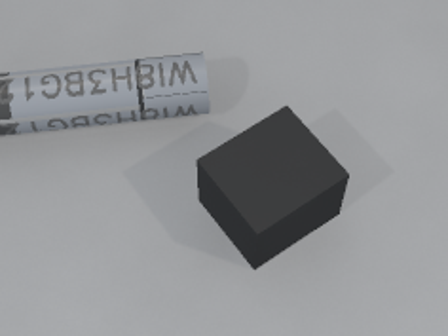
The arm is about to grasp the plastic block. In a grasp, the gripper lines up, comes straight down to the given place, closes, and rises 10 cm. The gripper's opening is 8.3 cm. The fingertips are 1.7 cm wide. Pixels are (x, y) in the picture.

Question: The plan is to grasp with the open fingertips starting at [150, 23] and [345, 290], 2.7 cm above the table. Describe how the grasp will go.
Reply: The fingers miss it, and close on air.
